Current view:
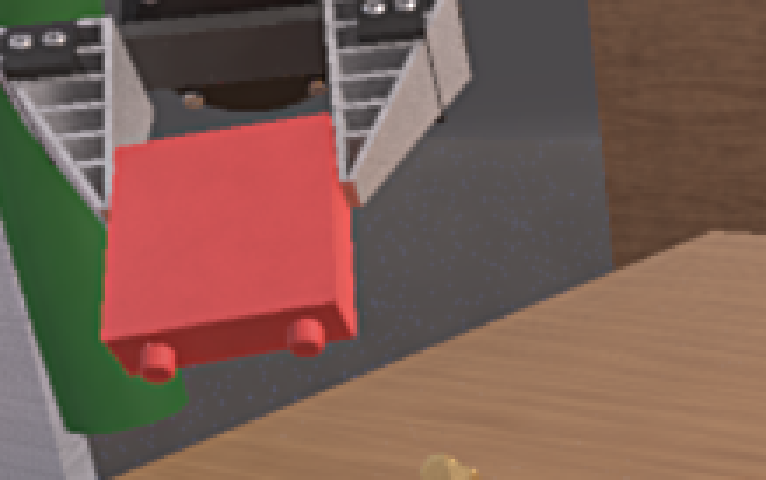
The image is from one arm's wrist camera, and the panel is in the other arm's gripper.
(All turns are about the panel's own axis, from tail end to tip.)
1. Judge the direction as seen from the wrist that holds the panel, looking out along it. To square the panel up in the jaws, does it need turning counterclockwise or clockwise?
counterclockwise
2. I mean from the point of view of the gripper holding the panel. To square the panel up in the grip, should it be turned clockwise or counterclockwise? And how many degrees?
counterclockwise, 4°
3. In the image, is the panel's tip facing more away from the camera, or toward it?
toward
